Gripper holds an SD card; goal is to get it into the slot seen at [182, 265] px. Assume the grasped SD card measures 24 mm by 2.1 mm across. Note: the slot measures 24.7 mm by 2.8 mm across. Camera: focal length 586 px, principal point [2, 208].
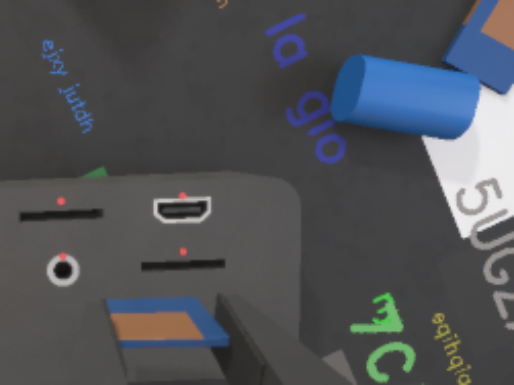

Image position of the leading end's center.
[148, 301]
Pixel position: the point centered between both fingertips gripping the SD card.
[159, 323]
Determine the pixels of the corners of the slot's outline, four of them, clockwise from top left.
[140, 262], [224, 259], [224, 268], [141, 271]
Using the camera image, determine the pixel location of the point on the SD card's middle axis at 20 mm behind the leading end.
[161, 325]
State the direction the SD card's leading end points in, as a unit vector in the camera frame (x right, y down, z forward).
[0.10, -0.12, 0.99]
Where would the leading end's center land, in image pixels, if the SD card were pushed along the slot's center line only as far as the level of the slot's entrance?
[133, 284]
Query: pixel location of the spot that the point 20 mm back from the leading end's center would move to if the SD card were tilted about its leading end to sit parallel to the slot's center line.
[169, 325]
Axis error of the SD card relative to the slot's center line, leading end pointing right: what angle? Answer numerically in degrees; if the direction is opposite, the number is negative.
6
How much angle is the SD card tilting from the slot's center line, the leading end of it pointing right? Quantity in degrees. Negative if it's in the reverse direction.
6
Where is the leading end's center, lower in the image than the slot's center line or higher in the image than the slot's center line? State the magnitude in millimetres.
5.8 mm lower
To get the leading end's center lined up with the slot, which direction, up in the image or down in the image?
up
